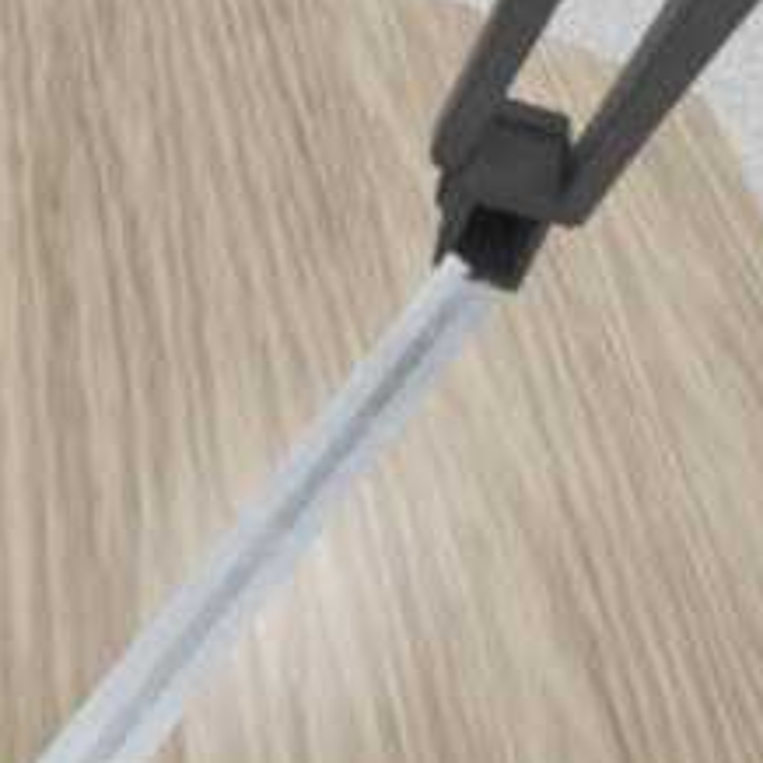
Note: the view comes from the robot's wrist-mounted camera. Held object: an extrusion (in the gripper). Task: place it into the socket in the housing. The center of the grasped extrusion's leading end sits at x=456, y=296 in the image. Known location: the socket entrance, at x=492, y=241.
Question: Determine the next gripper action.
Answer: Swing the extrusion's rear end 20.3 degrees right and 4.6 degrees closer to the camera, pivoting on its tip. Turn it 14.5 degrees counterclockwise, as seen from its rear end. Move the extrusion 4.3 mm right. Then guide it straight in.

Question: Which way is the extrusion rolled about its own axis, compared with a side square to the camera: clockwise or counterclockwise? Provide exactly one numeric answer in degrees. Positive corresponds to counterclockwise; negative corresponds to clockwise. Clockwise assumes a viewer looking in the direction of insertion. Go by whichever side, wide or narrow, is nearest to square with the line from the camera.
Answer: -2.5

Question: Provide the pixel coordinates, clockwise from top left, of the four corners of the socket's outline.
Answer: x=474, y=200, x=539, y=219, x=510, y=280, x=447, y=261

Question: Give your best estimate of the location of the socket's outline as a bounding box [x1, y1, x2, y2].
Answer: [447, 200, 539, 280]

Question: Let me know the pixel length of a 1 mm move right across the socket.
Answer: 6.6

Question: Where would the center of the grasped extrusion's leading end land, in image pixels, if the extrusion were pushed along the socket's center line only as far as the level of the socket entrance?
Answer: x=464, y=242
